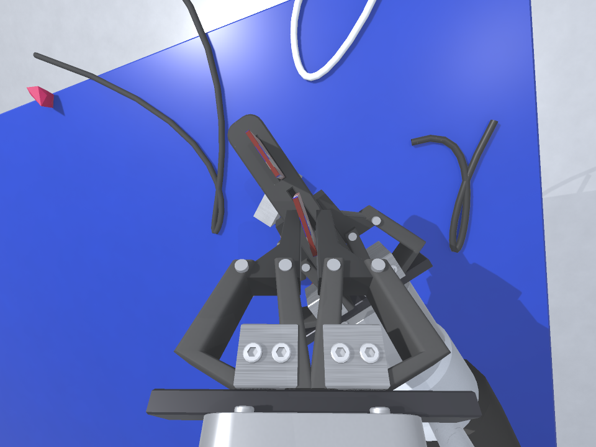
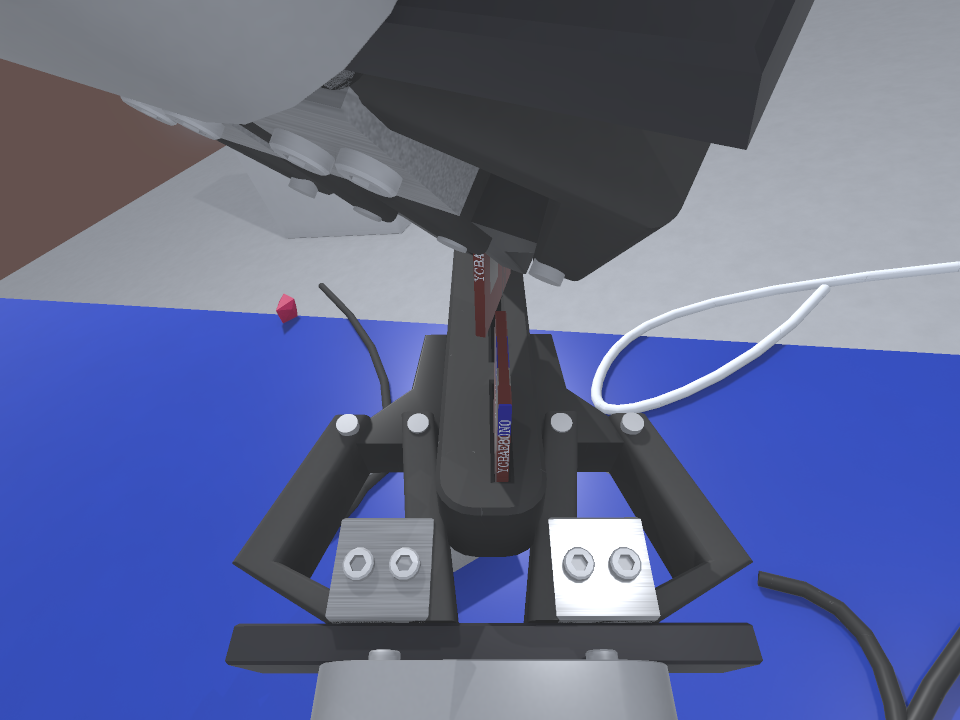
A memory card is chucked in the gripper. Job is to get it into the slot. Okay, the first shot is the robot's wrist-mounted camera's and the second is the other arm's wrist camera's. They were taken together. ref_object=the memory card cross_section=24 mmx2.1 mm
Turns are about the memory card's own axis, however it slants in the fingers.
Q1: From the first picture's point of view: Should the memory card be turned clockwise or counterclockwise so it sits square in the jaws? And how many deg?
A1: Clockwise, 19°

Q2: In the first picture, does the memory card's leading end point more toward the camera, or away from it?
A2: Away

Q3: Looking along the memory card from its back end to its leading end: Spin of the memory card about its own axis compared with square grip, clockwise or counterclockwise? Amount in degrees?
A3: Counterclockwise, 19°

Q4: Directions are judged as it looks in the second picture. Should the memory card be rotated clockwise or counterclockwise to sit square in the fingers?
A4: Clockwise
